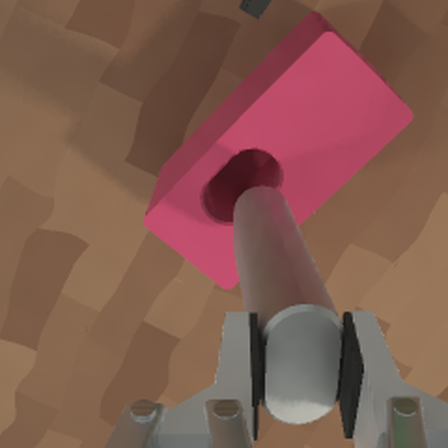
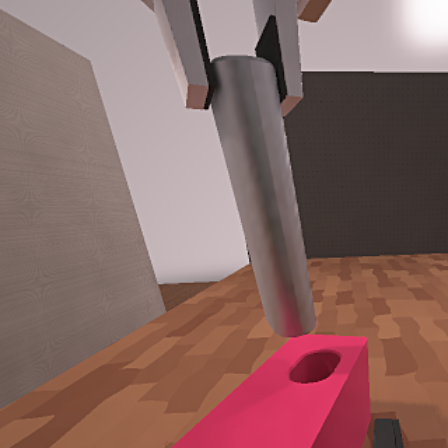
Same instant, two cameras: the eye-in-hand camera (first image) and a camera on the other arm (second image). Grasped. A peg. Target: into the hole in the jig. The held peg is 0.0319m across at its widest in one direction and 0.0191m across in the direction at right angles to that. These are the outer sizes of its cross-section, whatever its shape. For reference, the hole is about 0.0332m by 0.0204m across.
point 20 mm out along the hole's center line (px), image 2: (311, 326)
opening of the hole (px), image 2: (315, 364)
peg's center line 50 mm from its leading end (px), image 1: (279, 290)
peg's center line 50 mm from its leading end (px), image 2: (267, 209)
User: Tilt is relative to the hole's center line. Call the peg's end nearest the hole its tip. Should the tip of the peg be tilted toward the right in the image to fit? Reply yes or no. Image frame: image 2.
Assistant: no
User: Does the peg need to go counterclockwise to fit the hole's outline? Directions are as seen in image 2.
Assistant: No
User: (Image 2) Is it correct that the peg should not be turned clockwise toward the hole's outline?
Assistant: No
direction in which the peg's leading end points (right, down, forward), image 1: [-0.06, -0.40, 0.91]
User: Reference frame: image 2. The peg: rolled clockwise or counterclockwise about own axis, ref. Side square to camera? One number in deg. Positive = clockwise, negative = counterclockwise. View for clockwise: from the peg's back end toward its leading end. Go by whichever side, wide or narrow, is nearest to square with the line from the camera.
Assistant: -14
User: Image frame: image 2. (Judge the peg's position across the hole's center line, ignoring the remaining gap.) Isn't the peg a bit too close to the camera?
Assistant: No
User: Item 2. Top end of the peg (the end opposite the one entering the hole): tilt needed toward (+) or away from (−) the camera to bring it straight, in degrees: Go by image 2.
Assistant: -7°
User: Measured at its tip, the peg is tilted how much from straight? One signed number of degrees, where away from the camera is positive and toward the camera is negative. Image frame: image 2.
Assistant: +7°
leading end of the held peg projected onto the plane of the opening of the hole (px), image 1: (260, 204)
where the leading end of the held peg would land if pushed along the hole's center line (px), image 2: (297, 363)
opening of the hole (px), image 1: (241, 187)
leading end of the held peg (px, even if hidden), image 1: (260, 229)
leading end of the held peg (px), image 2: (291, 322)
